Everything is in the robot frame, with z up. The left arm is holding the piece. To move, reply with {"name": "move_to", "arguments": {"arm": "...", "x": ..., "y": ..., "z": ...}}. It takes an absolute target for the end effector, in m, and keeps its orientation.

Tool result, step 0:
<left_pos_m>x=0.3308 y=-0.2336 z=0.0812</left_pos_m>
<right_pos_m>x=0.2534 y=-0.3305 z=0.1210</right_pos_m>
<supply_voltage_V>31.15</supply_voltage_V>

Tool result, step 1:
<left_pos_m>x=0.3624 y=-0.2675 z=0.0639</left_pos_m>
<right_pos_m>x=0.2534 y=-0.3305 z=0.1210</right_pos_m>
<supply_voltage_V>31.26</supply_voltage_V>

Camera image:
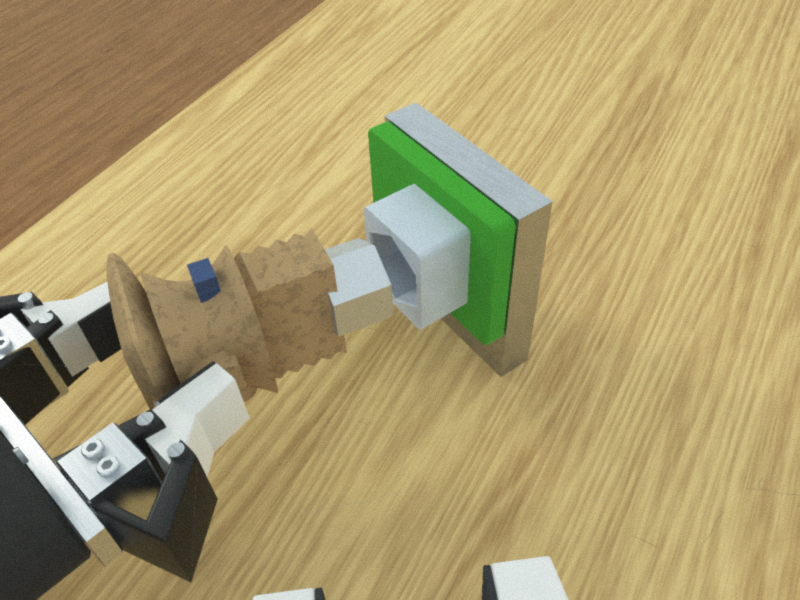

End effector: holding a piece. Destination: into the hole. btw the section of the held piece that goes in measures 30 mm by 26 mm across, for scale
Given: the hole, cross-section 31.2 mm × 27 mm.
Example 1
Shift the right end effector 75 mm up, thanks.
{"name": "move_to", "arguments": {"arm": "right", "x": 0.2534, "y": -0.3305, "z": 0.1960}}
